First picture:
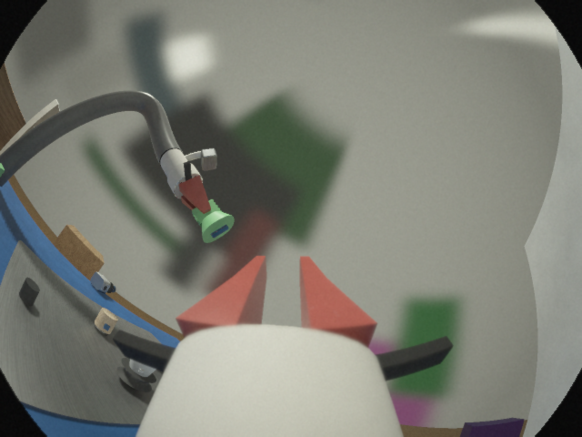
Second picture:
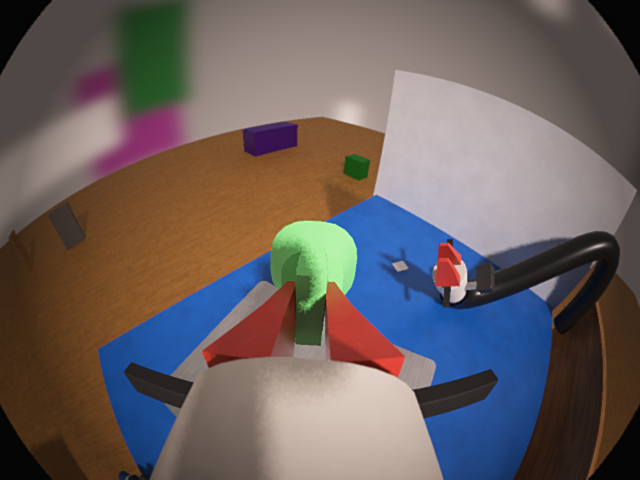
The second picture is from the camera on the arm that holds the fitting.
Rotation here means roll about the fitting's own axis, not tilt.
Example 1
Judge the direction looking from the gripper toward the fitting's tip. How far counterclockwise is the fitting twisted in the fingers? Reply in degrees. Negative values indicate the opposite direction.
-4

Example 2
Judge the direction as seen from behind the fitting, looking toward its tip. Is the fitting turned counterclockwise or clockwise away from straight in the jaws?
clockwise
